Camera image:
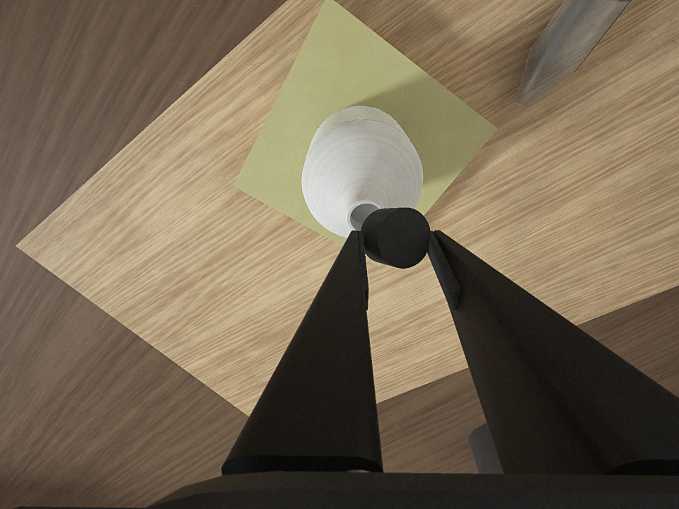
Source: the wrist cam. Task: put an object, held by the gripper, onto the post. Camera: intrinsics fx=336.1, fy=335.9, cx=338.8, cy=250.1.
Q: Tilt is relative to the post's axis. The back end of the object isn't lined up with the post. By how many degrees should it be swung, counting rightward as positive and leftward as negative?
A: -26°
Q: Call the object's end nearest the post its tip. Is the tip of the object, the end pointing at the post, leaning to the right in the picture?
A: No
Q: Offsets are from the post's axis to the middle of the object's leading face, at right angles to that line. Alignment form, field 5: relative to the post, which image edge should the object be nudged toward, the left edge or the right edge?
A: Left edge
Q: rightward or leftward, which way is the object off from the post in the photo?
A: rightward
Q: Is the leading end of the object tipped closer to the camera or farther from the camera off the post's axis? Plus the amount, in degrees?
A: Farther, 21°
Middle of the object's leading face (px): [384, 235]
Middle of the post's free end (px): [366, 218]
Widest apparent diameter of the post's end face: 40 px
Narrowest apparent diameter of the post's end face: 35 px
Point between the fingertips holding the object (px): [394, 239]
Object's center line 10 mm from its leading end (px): [398, 237]
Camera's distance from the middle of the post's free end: 14.3 cm
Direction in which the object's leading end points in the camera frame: [-0.36, -0.09, 0.93]
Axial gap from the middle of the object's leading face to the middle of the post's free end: 15.2 mm
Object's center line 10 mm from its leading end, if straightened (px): [387, 249]
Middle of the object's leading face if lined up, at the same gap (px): [368, 236]
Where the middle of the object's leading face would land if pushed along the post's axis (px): [381, 218]
